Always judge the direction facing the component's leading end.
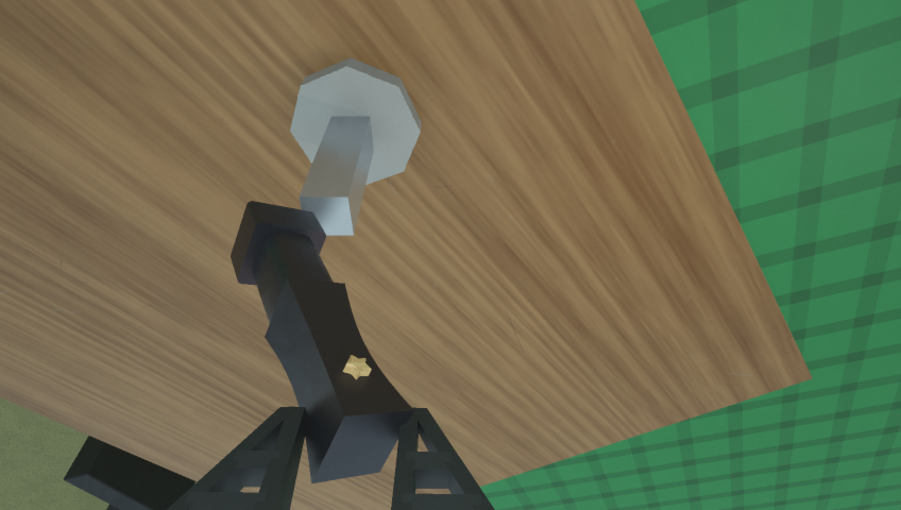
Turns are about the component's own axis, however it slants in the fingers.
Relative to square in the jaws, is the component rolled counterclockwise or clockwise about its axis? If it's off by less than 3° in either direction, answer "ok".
Counterclockwise
